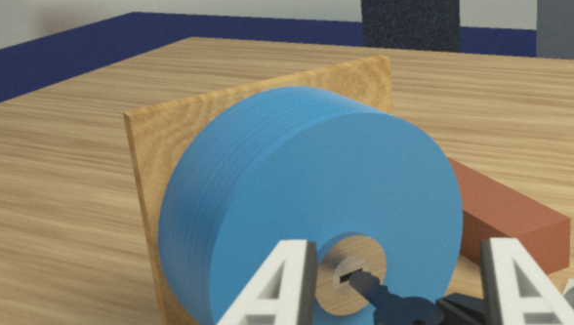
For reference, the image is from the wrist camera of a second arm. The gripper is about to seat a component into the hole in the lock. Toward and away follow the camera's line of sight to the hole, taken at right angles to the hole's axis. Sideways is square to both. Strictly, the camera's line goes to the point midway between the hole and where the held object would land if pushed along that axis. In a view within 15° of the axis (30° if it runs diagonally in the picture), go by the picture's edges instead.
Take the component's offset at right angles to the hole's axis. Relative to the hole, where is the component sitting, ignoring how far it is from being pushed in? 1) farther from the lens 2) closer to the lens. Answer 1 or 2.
2

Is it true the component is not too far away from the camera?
Yes

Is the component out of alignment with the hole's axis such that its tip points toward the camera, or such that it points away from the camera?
away

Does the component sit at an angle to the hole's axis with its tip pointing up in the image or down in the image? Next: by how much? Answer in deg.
4° up

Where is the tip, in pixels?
(356, 274)

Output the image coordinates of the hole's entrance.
(351, 275)

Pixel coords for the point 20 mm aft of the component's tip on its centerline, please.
(385, 299)

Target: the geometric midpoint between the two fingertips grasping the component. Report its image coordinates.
(409, 322)

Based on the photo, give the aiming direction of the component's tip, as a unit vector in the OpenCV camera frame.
[-0.49, -0.29, 0.82]

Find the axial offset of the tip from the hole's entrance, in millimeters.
3.2

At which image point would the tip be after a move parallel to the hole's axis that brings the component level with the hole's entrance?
(350, 271)

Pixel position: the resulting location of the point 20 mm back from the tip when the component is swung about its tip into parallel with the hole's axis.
(390, 298)

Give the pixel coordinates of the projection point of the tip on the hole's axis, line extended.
(356, 279)
